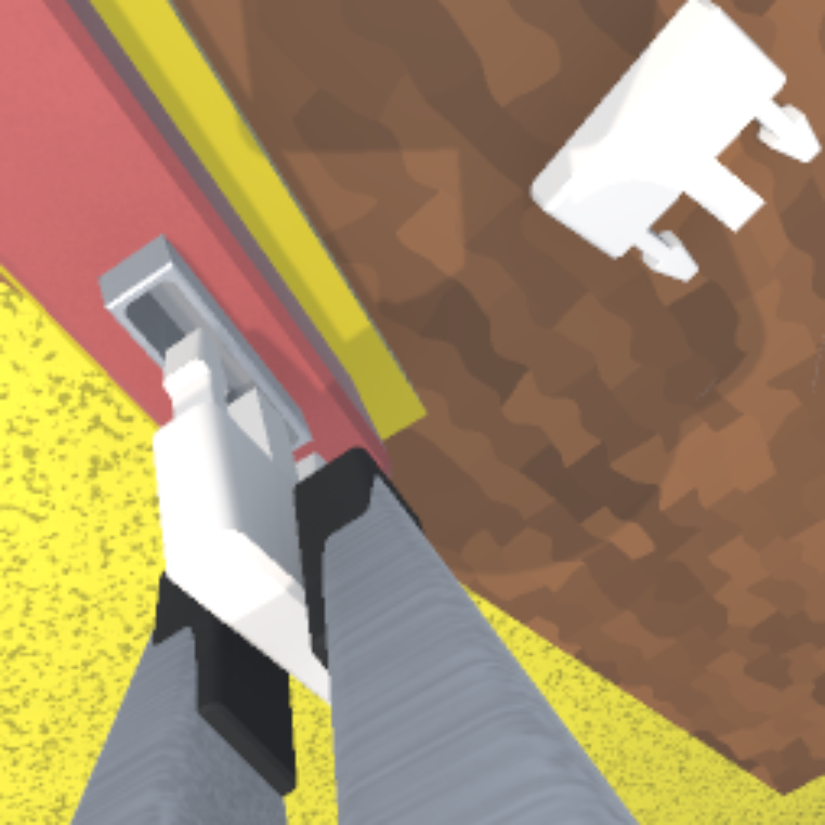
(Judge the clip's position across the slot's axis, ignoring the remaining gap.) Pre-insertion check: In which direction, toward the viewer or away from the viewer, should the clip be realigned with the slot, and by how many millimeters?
Toward the viewer, 2.8 mm
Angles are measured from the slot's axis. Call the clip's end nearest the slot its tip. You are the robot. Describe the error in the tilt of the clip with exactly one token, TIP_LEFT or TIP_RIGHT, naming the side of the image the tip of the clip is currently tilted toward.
TIP_RIGHT
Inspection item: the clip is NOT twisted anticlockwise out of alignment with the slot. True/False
False
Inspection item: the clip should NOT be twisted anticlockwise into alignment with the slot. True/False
True
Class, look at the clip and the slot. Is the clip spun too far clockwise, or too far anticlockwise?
anticlockwise
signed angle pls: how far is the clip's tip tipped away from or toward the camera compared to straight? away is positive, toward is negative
+3°
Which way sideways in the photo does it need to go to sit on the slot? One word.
left
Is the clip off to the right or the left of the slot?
It's off to the right.
